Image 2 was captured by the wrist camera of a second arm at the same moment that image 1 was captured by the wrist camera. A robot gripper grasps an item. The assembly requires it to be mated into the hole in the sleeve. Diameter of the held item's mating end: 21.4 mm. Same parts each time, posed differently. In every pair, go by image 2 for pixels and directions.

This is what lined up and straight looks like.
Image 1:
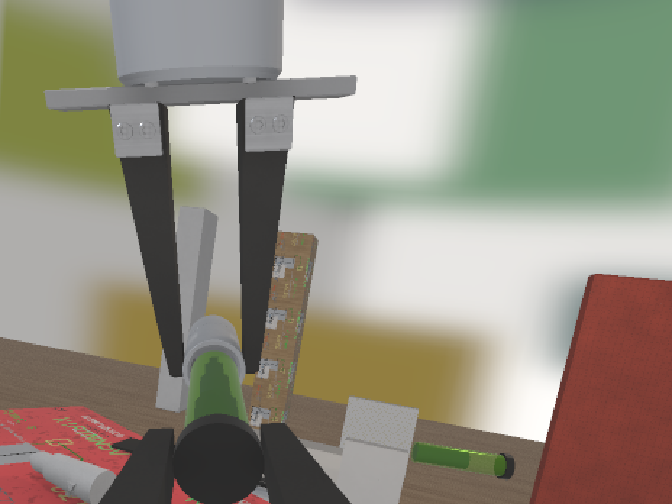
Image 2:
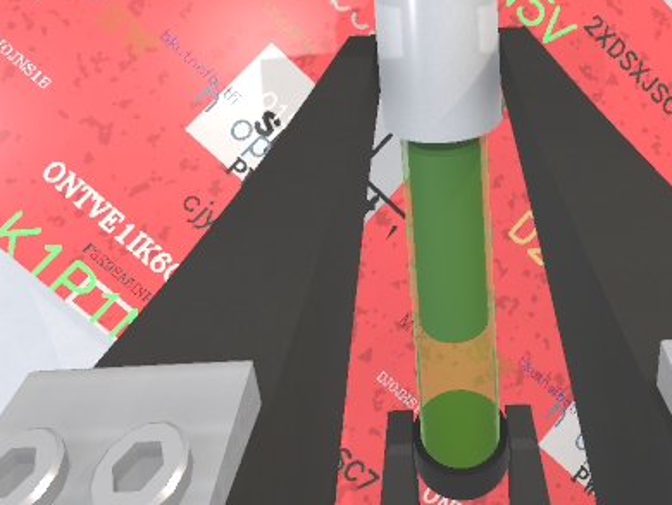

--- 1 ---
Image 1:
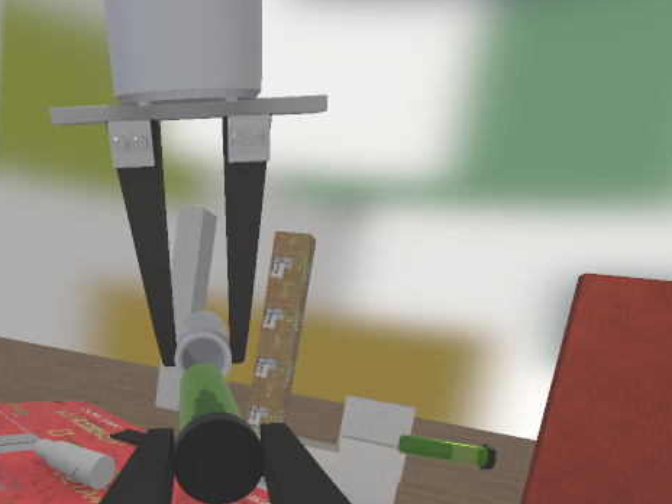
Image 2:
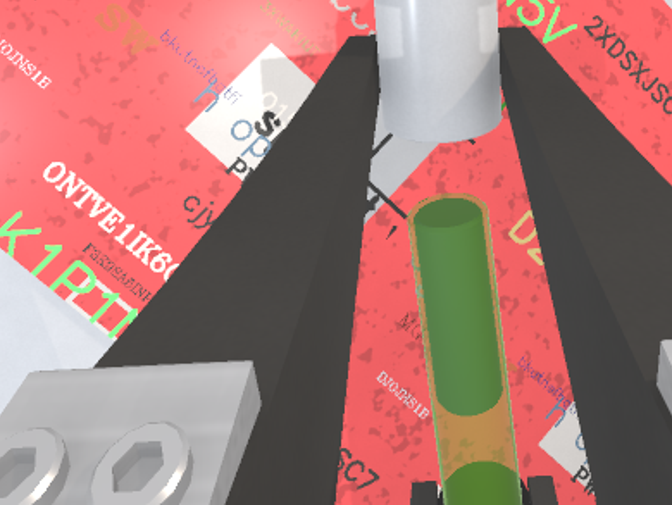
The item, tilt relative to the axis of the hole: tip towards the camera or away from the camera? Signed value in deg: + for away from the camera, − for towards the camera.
+4
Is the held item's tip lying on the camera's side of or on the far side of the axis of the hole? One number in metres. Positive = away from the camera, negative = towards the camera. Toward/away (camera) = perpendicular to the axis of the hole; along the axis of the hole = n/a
+0.0047
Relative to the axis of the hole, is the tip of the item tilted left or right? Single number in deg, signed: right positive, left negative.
-4
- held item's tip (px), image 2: (446, 209)
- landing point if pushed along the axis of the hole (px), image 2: (441, 112)

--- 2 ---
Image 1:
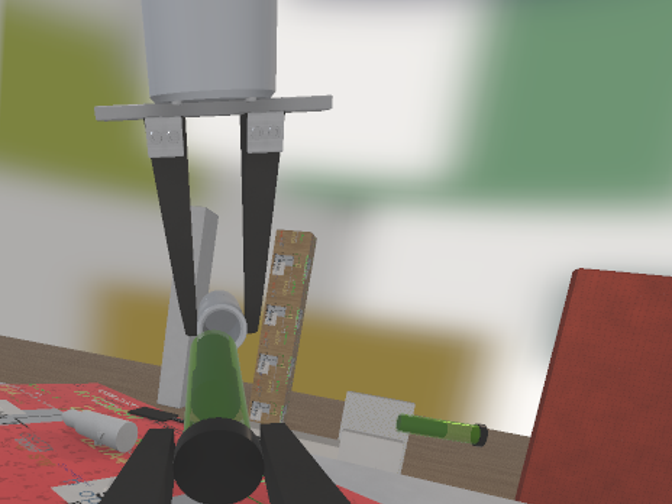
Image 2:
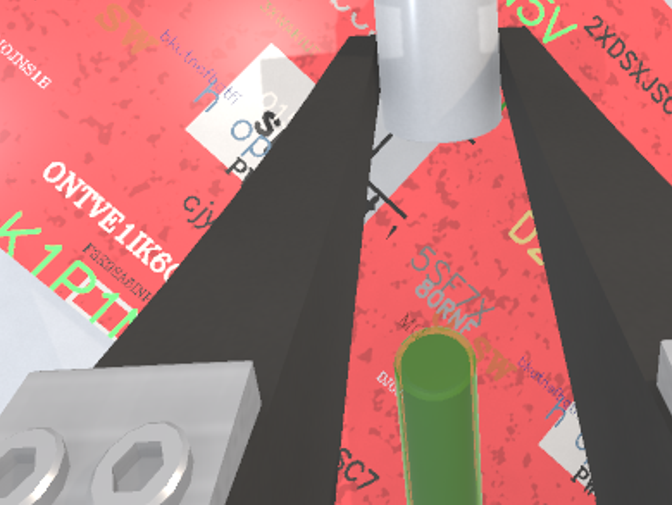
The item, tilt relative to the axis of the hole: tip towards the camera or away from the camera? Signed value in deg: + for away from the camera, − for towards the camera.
-7
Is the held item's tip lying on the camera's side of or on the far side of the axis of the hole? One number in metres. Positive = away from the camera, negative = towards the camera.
-0.0028
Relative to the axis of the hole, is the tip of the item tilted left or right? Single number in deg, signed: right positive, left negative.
0
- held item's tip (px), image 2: (434, 358)
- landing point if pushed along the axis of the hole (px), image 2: (419, 124)

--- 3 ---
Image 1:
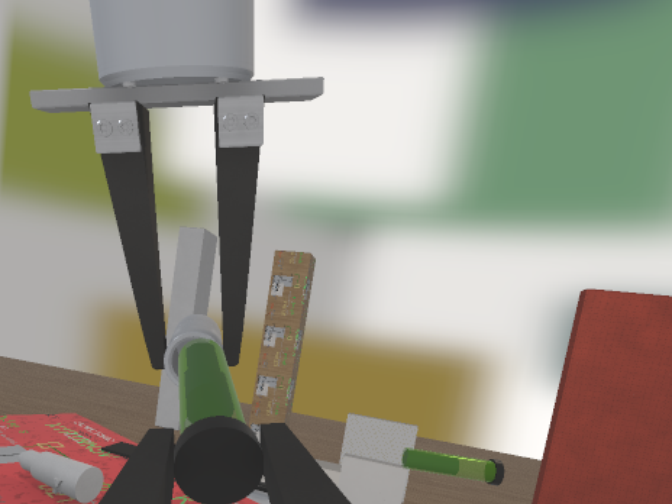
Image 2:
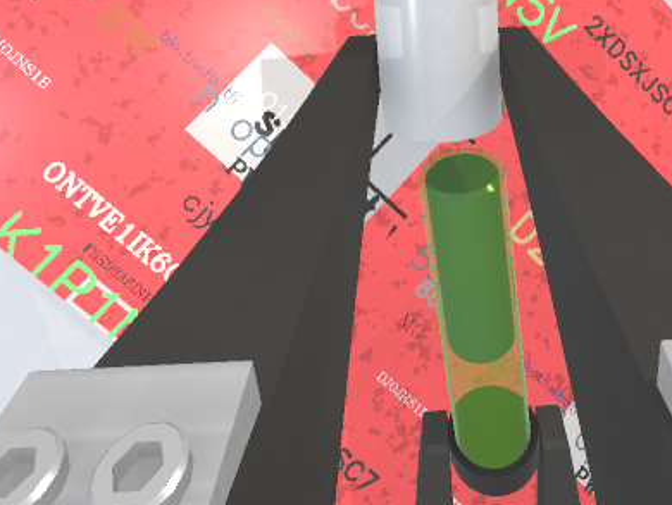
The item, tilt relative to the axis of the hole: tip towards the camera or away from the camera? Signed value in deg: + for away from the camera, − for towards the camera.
-7
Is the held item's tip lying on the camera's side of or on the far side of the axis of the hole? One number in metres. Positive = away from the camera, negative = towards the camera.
-0.0034
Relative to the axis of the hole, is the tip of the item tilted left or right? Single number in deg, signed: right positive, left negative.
-3
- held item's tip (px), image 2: (460, 169)
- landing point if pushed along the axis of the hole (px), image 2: (458, 123)

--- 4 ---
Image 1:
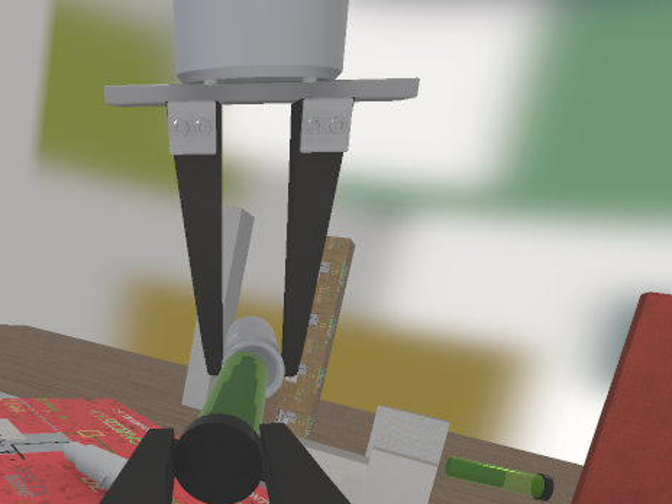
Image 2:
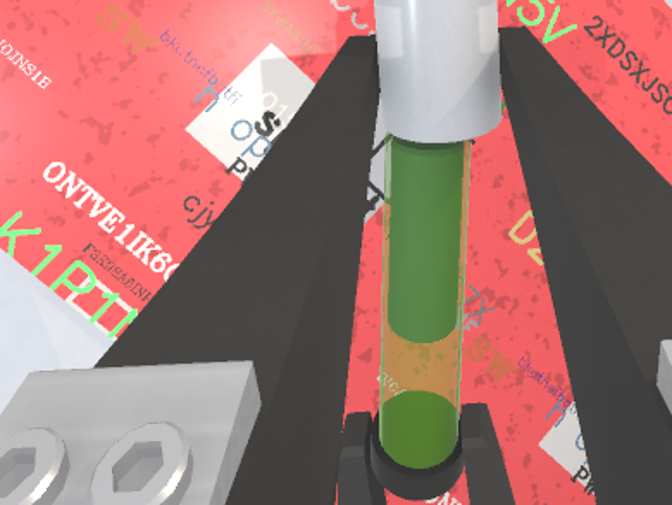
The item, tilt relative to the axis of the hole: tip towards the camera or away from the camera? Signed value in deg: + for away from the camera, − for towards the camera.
0
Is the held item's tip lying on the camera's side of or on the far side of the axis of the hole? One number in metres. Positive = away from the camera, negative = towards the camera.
0.0000
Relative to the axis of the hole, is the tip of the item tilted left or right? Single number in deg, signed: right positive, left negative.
+5
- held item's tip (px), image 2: (428, 133)
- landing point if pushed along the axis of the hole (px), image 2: (427, 120)
